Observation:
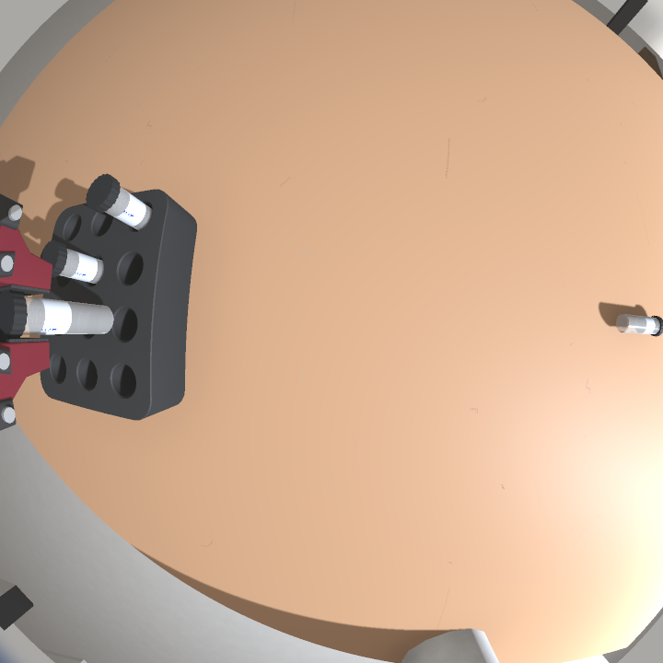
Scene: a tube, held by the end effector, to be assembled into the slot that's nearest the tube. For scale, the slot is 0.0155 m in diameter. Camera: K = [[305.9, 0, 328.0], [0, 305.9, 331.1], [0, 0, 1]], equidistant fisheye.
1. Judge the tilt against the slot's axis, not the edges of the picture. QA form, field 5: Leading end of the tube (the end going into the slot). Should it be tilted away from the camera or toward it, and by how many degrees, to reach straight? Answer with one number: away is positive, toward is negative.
-2°
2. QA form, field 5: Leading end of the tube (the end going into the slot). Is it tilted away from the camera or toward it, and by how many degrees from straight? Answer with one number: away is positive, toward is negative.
2°
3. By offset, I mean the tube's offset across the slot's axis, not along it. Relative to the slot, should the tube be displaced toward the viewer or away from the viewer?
Toward the viewer
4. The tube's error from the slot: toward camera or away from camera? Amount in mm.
Away from camera, 6 mm.
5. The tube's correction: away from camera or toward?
Toward the camera.
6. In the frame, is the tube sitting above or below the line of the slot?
Above
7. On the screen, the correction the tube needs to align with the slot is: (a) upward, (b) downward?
(b) downward
